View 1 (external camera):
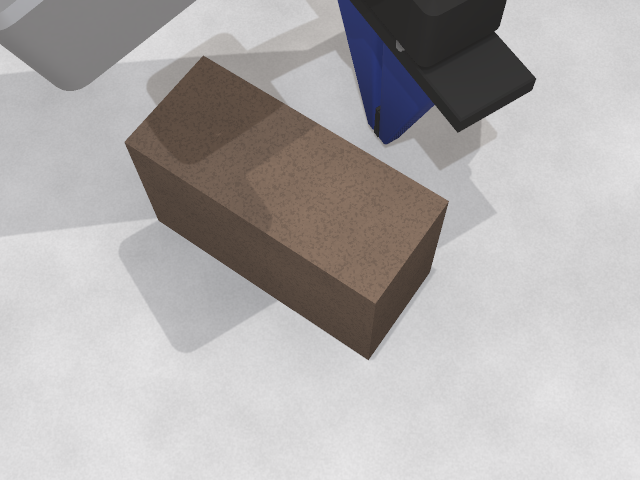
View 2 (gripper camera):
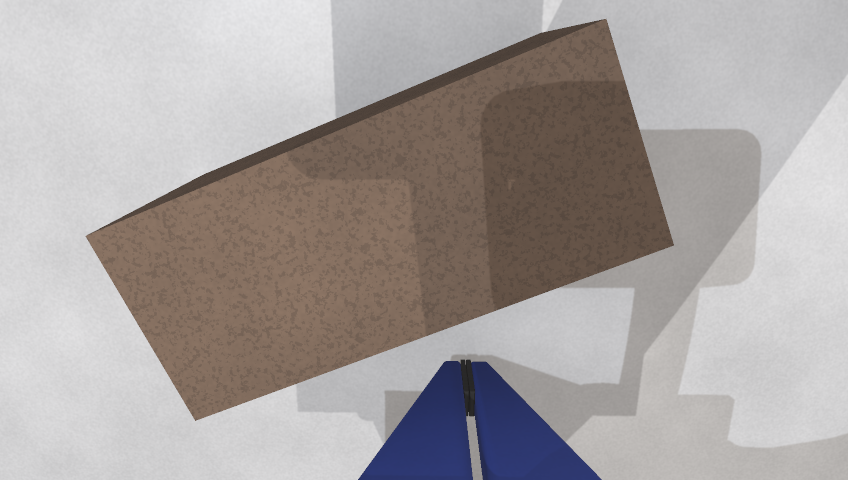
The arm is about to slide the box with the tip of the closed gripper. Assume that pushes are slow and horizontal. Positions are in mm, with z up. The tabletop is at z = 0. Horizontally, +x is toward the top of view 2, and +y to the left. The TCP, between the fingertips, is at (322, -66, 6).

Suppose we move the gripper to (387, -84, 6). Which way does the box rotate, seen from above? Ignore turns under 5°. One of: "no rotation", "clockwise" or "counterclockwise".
counterclockwise

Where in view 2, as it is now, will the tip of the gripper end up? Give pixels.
(557, 97)

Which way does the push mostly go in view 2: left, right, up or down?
up

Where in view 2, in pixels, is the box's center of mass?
(389, 202)

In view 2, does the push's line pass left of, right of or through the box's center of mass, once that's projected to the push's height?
Right of it
